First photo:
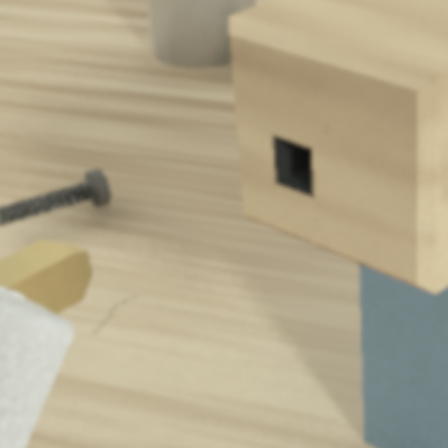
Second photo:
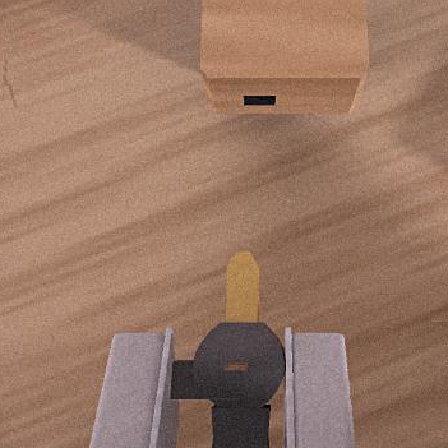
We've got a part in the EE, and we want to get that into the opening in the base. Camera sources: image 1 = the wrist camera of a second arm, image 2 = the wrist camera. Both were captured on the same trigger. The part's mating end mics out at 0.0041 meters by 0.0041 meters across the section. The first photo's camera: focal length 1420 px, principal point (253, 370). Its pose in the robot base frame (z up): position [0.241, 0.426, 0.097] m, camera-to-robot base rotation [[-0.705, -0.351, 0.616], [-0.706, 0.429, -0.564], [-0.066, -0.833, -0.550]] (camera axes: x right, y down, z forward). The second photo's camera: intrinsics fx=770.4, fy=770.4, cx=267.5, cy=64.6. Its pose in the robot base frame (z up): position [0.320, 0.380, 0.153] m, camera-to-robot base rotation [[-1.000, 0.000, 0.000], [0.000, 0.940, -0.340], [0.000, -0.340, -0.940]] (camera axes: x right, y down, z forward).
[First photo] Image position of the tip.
(82, 259)
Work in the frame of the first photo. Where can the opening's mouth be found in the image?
(293, 166)
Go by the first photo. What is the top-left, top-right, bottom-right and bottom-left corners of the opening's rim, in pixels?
(272, 134), (311, 148), (314, 198), (275, 183)
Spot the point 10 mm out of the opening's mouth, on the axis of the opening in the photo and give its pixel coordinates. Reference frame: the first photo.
(210, 208)
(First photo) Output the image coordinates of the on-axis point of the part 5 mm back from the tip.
(32, 285)
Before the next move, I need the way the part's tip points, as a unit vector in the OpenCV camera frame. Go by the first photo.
[0.71, -0.45, 0.55]
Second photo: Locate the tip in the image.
(243, 252)
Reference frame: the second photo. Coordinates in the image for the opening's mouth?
(259, 100)
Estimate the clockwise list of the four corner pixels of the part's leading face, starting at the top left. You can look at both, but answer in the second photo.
(235, 252), (250, 252), (251, 253), (236, 253)
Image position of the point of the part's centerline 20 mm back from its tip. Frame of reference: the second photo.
(241, 409)
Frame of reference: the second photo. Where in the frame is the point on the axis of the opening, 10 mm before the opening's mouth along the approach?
(259, 166)
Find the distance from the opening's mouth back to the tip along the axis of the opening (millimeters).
22.1 mm
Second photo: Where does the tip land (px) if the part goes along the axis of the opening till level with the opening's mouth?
(245, 101)
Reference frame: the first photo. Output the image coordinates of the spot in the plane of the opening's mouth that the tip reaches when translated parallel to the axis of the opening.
(275, 162)
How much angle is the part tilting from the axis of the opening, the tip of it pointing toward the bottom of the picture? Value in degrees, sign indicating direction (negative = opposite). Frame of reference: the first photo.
-1.1
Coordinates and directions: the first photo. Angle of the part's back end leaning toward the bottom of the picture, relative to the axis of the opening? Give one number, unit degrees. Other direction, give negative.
1.1
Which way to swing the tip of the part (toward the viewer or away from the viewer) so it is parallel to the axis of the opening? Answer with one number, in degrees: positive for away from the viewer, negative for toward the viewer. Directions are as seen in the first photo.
0.9
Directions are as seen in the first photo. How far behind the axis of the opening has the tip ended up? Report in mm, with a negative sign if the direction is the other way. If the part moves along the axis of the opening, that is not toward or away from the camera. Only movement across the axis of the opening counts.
1.9
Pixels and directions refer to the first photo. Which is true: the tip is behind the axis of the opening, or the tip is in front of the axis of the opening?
Behind
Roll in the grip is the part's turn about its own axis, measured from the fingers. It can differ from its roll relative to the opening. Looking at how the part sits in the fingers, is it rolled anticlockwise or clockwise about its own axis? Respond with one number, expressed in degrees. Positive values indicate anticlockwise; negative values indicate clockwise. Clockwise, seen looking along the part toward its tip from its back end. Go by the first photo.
2.5
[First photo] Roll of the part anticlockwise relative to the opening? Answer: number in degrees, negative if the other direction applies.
2.5
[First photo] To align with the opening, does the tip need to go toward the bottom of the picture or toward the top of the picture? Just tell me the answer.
Down
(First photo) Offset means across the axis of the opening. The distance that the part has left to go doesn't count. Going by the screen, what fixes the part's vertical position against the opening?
Bring it lower
